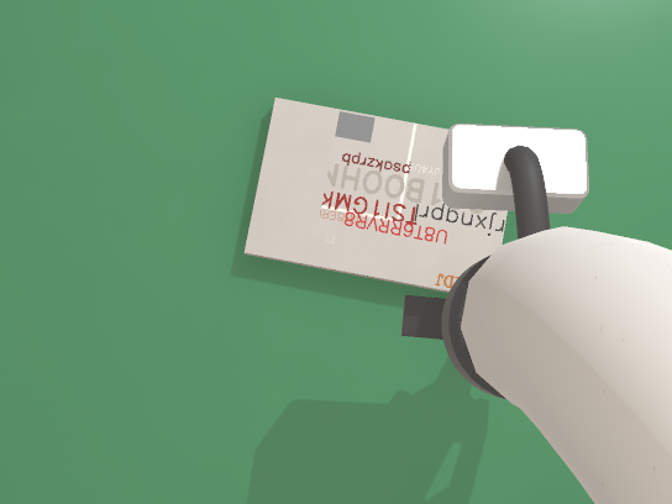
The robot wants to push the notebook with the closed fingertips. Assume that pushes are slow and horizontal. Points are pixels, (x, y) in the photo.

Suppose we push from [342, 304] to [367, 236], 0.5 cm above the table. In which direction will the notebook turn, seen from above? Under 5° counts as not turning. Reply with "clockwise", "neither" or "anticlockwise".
neither

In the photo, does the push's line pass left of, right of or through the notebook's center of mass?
Through it

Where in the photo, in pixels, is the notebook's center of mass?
[381, 198]
